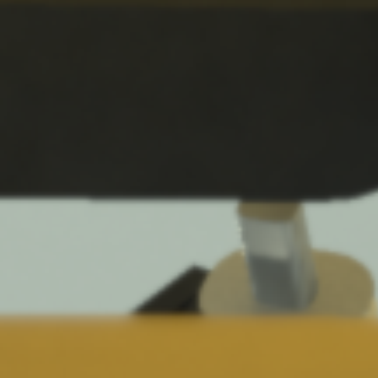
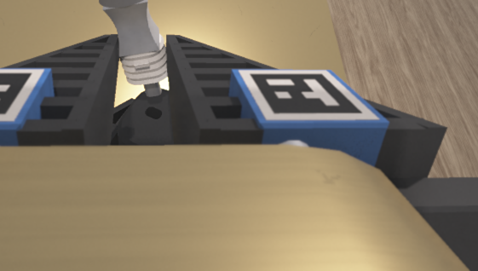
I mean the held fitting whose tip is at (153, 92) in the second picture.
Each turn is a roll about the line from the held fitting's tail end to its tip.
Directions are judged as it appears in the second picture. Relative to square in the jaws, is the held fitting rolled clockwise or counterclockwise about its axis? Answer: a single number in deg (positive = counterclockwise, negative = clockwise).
-1
